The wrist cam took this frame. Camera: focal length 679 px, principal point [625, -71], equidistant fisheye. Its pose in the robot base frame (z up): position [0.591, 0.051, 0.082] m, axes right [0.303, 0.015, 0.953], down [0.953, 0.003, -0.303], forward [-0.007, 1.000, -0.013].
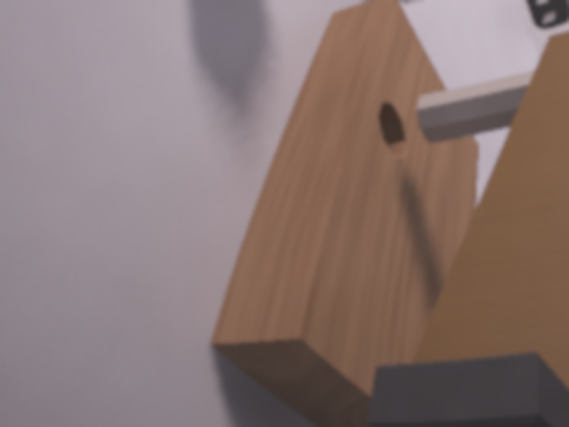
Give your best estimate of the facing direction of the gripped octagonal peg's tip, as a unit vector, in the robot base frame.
[-0.04, 0.04, -1.00]

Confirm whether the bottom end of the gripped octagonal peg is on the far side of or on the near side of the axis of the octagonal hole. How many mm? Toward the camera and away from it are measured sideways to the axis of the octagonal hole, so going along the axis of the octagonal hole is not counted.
Far side, 1.2 mm

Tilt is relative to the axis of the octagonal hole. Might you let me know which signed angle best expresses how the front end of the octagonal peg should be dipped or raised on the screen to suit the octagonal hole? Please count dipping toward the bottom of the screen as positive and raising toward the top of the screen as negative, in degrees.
+3°

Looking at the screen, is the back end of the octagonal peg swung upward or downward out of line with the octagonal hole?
downward

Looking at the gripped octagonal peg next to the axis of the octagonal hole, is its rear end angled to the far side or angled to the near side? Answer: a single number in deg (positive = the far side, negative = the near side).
-2

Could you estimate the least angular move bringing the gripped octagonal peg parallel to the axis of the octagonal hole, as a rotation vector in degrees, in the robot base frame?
[-2, -2, 0]

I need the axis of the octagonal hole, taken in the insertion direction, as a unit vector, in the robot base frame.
[0.00, 0.00, -1.00]
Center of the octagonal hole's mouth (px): [393, 129]
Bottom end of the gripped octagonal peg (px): [427, 120]
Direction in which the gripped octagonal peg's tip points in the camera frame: [-0.96, 0.26, 0.05]
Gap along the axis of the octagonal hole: 8.0 mm
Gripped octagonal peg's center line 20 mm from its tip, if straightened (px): [511, 96]
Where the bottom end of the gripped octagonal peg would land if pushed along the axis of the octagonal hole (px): [395, 128]
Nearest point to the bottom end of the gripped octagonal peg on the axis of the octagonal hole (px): [425, 120]
